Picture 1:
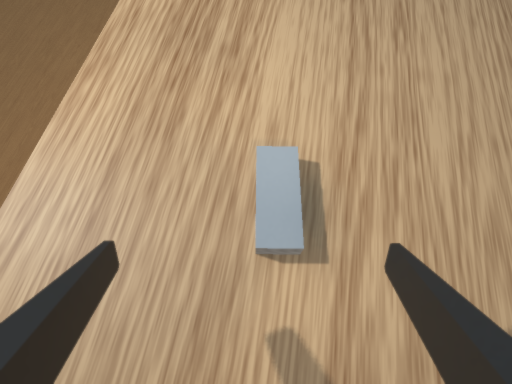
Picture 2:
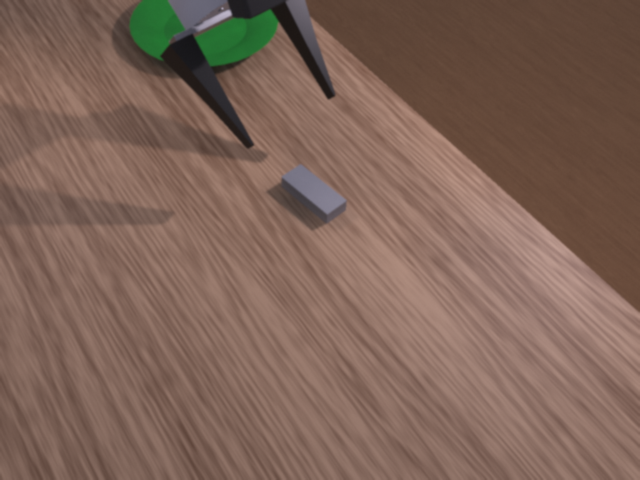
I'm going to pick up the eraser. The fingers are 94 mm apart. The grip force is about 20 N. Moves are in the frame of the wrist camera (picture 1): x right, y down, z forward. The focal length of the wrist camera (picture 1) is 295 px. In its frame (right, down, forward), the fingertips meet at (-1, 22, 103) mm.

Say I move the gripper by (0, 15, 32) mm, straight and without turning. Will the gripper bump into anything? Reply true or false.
false

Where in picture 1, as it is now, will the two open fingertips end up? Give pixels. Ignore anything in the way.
(149, 270) and (354, 272)

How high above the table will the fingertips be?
20 mm

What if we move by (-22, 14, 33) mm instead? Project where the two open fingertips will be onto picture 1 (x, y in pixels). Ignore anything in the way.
(101, 269) and (307, 271)

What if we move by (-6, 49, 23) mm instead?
(128, 356) and (350, 357)
